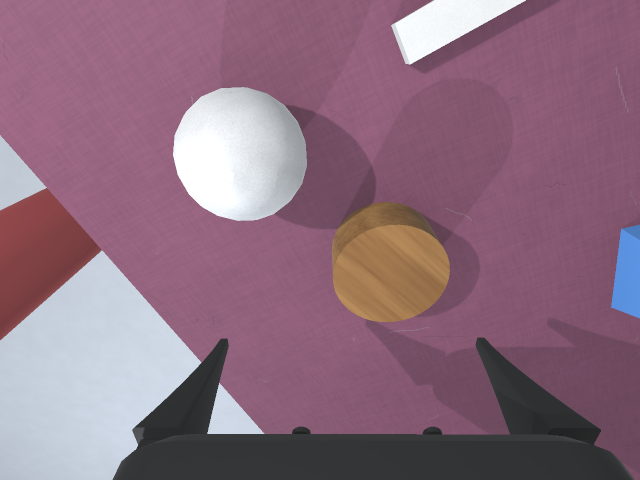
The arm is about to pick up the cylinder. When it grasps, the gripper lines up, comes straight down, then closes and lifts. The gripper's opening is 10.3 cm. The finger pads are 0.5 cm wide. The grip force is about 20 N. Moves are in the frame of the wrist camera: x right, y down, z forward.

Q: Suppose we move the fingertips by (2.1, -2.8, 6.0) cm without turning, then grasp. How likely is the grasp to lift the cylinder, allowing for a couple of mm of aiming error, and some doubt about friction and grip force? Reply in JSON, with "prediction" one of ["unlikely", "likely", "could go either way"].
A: {"prediction": "likely"}

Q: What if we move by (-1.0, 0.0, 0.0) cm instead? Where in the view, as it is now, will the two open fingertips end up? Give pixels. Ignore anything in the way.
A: (205, 342) and (453, 341)

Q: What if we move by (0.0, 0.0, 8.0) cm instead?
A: (260, 306) and (421, 305)

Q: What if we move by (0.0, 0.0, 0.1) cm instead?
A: (228, 341) and (475, 340)

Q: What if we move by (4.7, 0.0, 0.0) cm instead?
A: (341, 342) and (590, 341)
